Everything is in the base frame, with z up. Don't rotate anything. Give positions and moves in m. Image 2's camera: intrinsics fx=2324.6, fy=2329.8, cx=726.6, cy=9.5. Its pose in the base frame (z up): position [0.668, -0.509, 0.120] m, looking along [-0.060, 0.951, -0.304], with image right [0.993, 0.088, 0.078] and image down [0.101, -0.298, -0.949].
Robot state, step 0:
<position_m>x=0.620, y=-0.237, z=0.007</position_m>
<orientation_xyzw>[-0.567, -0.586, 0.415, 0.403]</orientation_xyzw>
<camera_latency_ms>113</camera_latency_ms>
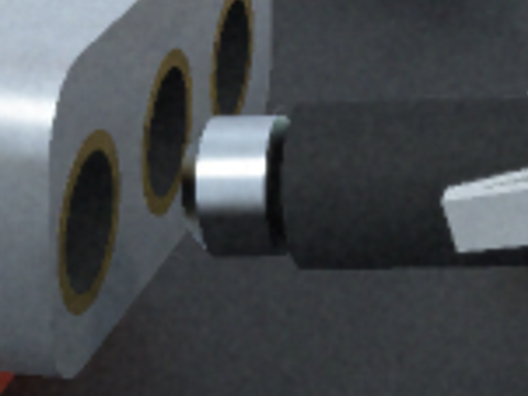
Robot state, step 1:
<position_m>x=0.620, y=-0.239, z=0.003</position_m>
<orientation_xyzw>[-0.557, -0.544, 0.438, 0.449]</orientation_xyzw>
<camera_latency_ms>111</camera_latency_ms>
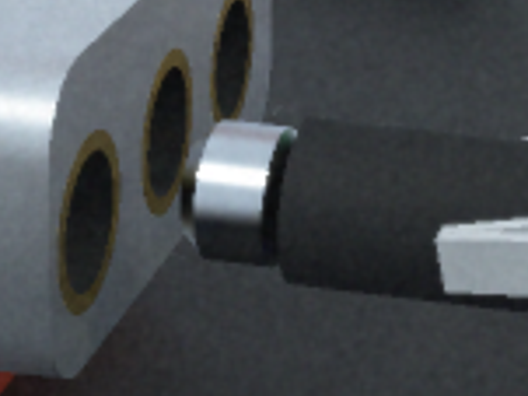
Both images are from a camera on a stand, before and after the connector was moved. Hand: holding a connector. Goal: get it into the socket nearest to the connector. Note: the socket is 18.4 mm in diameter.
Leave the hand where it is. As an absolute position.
x=0.620, y=-0.239, z=0.003
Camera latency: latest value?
111 ms
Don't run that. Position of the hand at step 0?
x=0.620, y=-0.237, z=0.007
